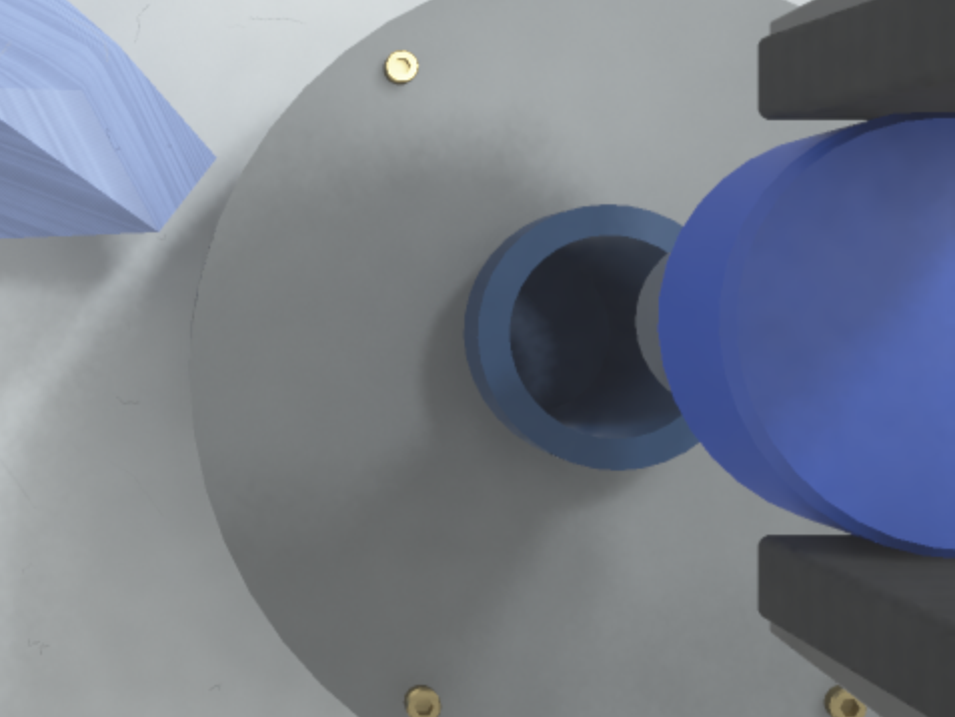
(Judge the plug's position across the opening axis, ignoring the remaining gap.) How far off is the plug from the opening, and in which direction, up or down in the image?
2.5 mm up

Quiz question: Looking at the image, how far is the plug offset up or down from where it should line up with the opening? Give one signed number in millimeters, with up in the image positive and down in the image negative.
+2.5 mm

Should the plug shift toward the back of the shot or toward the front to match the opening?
Toward the front

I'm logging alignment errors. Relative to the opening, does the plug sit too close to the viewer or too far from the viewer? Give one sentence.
It sits too far from the viewer.

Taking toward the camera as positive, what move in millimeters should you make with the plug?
6.8 mm
